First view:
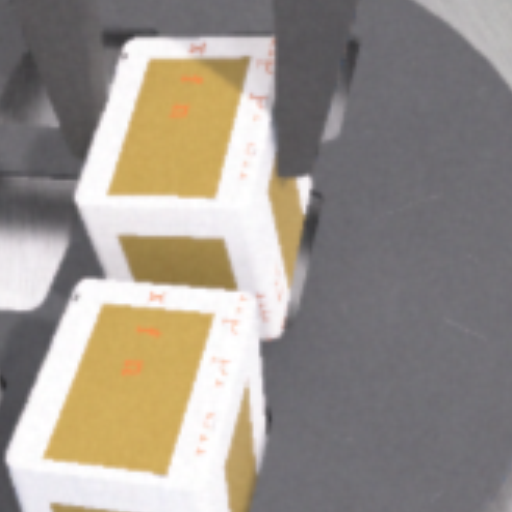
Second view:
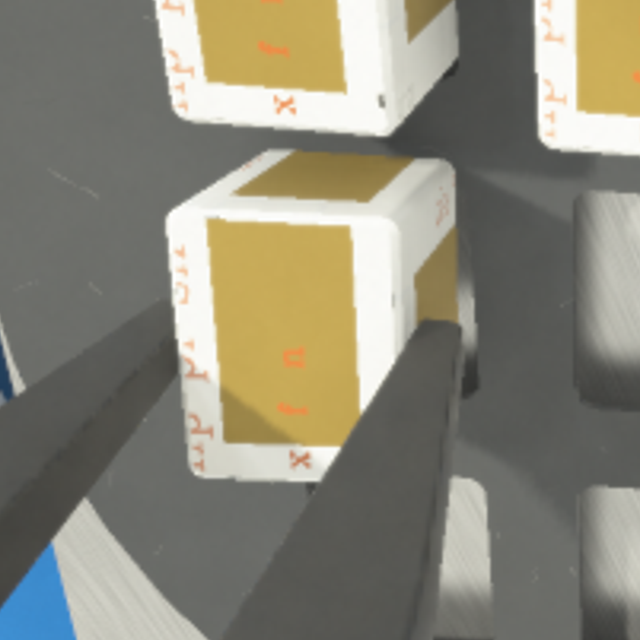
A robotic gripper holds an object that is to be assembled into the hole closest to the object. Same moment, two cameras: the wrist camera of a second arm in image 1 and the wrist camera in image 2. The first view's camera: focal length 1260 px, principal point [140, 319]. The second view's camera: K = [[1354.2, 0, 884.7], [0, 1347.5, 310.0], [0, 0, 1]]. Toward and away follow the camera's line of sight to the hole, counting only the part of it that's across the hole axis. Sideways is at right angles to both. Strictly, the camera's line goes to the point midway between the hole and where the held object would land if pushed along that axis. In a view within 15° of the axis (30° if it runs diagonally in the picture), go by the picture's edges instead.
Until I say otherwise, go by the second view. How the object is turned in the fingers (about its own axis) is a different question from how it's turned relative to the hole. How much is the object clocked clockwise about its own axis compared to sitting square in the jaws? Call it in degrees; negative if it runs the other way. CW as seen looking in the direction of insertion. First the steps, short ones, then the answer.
Across its leading end, its midline runs from [276, 267] to [452, 275]
Square in the fingers, that would run from [276, 266] to [452, 276]
So it's rolled about 1° counterclockwise
Final answer: -1
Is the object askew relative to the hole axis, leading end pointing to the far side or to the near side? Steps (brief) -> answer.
Leading end at [364, 271]
30 mm back along its center line: [304, 337]
If it were straight, that would be at [293, 369]
The difference has a component of 31.5 px to the near side
At about 6.08 px/mm, that's 31.5 / 6.08 = 5.2 mm
Its tail end leans asin(5.2 / 30) = 10° that way, so its leading end points to the far side
Final answer: far side
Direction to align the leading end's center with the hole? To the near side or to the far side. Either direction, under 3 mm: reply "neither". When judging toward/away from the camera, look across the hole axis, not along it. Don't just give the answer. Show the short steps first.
The second view: leading end at [364, 271], hole at [376, 289]
The first view: leading end at [221, 255], hole at [227, 252]
Let g be the gap along the axis, d the offset away from the second view's camera, and s the offset to the right in the second view
s ≈ -2.9 mm
In the second view it looks -1.4 mm out along the axis: 0.55 g + 0.84 d + 0.01 s = -1.4
In the first view it looks -1.3 mm across the axis (right is positive): 0.76 d - 0.65 s = -1.3
Solving: g = 3.9 mm, d = -4.2 mm
Final answer: far side
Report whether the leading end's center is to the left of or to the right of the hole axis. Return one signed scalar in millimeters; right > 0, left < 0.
-2.9
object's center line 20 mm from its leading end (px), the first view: [200, 182]
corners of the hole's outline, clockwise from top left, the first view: [172, 181], [325, 190], [291, 335], [121, 319]
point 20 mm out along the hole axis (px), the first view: [219, 168]
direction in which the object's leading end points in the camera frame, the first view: [0.22, 0.59, 0.78]
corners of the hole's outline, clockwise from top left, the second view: [261, 165], [466, 181], [480, 401], [292, 388]
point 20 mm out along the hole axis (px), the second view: [332, 351]
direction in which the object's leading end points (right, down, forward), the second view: [-0.09, -0.32, 0.94]
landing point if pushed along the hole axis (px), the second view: [372, 260]
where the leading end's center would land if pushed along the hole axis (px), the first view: [222, 270]
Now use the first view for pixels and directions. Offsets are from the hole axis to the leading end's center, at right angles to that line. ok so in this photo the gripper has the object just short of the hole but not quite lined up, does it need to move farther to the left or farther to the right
farther to the right
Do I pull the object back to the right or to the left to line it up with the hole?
right
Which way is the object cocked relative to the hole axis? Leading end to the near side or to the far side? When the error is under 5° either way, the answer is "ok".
far side
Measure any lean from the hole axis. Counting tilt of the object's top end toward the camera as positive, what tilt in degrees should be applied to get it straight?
-8°
